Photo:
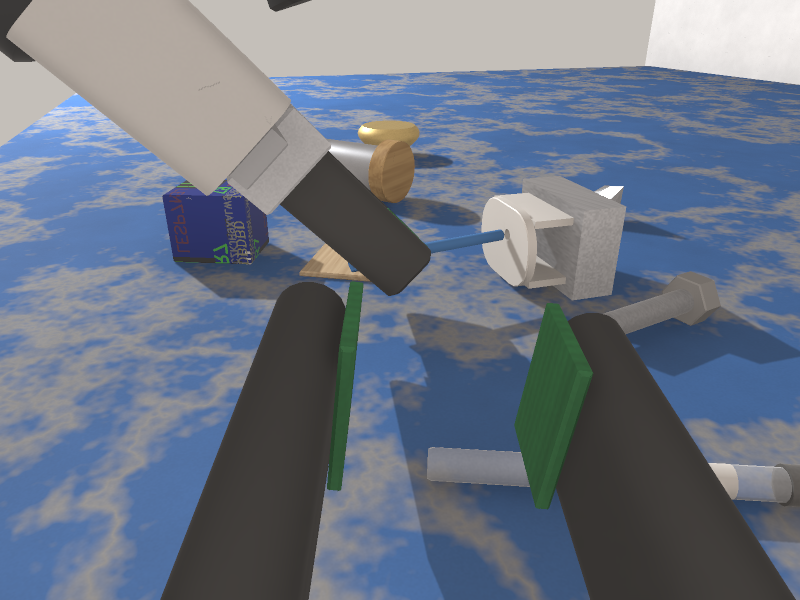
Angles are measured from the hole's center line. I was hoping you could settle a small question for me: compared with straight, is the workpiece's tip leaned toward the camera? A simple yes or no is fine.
No

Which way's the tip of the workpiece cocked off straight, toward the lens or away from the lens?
Away

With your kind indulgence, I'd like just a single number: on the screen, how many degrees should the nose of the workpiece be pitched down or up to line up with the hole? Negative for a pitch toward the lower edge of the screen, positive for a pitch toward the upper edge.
-3.7°

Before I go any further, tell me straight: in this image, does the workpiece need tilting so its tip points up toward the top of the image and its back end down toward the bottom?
No

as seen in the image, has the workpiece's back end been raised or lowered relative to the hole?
it's been lowered.

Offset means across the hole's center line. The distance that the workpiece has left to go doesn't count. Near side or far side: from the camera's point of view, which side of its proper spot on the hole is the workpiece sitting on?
Far side

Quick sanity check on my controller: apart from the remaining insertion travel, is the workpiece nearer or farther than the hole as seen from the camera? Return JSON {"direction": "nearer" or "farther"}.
{"direction": "farther"}
